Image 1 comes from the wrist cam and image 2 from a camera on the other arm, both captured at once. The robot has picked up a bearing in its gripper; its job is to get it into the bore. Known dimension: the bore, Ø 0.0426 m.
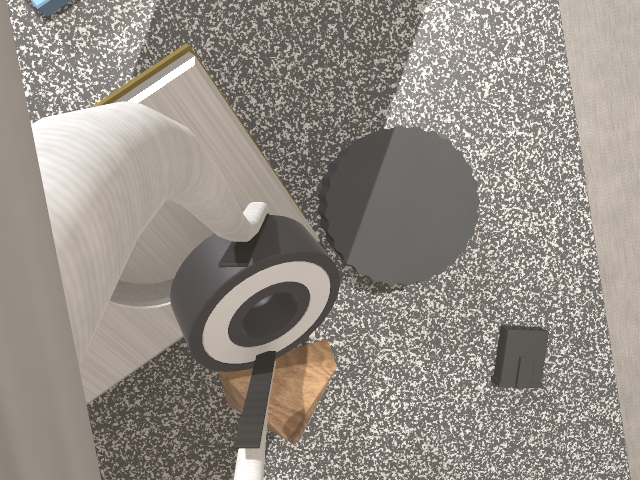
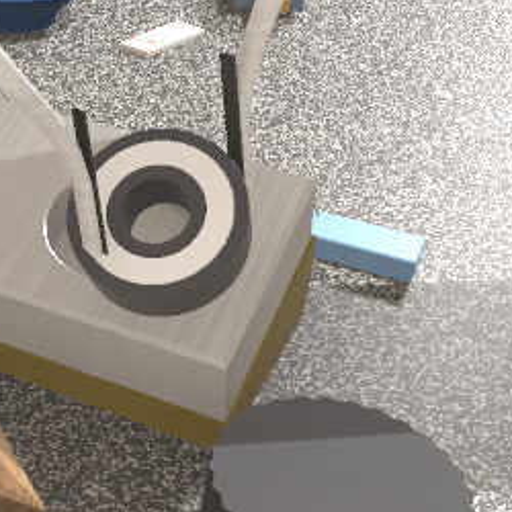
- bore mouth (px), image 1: [145, 245]
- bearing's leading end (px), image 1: [247, 277]
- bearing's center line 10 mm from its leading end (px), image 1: [263, 303]
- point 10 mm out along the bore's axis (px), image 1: [145, 260]
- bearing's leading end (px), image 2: [163, 233]
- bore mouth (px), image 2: [122, 220]
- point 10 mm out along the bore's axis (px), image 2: [120, 194]
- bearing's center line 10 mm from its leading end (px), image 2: [158, 218]
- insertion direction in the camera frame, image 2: [0.12, 0.61, 0.79]
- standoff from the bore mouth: 20.6 mm
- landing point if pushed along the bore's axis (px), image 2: [166, 286]
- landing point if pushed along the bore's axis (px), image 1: [235, 245]
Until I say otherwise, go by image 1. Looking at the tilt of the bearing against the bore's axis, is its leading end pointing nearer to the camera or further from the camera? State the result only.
nearer
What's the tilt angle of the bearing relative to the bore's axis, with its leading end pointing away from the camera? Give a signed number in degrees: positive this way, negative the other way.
-17
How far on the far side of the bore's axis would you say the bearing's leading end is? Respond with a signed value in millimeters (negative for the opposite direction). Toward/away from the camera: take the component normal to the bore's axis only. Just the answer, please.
5.2
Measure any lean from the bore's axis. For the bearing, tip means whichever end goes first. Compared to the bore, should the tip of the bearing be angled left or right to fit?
Right.
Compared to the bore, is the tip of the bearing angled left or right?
Left.
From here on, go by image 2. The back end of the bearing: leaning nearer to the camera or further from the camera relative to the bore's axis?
nearer
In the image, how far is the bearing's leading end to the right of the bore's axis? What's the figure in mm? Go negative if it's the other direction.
10.1
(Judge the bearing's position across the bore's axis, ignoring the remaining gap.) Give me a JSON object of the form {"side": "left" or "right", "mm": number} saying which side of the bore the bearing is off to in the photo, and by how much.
{"side": "right", "mm": 10.1}
